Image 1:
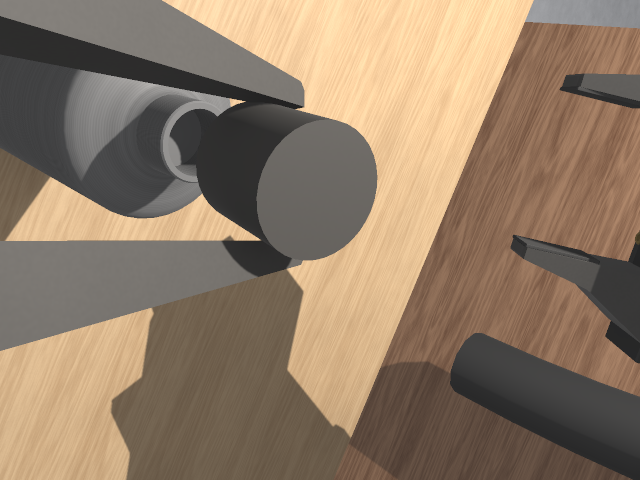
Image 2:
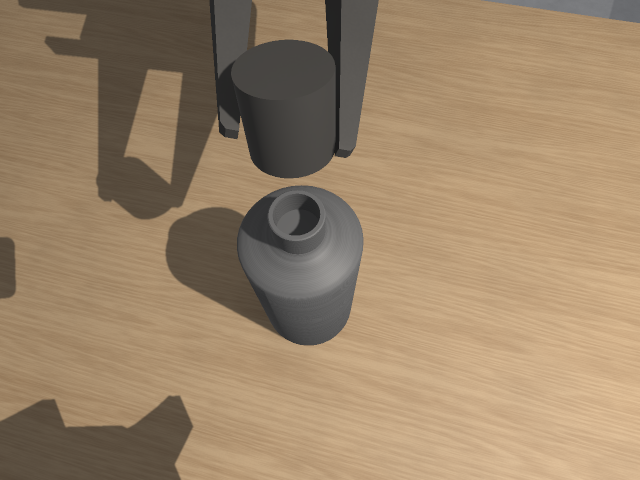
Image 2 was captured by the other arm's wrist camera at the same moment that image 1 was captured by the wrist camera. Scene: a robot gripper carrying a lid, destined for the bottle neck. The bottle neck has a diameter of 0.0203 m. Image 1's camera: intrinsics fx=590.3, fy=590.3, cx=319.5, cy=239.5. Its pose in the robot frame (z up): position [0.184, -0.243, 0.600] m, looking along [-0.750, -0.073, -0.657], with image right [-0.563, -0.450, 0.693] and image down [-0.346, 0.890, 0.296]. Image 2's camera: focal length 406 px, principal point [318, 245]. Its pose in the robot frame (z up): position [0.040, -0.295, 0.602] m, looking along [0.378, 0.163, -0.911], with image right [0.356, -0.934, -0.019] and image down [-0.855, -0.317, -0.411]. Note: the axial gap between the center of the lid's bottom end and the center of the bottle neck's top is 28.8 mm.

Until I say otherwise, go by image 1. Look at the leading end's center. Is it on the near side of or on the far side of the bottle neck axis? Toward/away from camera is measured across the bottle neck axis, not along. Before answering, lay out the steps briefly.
Image 1: leading end at [252, 162], bottle neck at [198, 143]
Image 2: leading end at [292, 147], bottle neck at [296, 214]
Let g be the gap along the axis, d the offset away from image 1's camera, and s the offset downward in image 1
s ≈ 0.2 mm
In image 1 it looks 11.5 mm out along the axis: 0.57 g + 0.82 d = 11.5
In image 2 it looks 19.1 mm out along the axis: 0.48 g - 0.84 d + 0.25 s = 19.1
Solving: g = 29.0 mm, d = -6.1 mm
Answer: near side
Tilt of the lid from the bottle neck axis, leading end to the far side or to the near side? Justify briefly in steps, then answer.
If it were straight, the lid would be seen about 40° from end-on
It's seen about 30° from end-on
Its tail end leans 40 - 30 = 10° to the near side, so its leading end points to the far side
Answer: far side
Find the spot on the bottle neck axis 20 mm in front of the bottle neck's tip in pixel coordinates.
[248, 160]
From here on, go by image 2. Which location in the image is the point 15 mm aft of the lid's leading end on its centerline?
[287, 103]
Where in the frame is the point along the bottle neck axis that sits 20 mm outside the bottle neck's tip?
[291, 182]
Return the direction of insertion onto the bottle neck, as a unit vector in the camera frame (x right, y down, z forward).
[0.02, 0.41, 0.91]
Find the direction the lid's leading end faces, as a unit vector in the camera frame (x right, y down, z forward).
[0.04, 0.57, 0.82]
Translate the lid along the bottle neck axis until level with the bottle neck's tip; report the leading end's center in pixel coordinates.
[298, 199]
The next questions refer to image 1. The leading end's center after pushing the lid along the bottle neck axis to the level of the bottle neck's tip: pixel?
[177, 136]
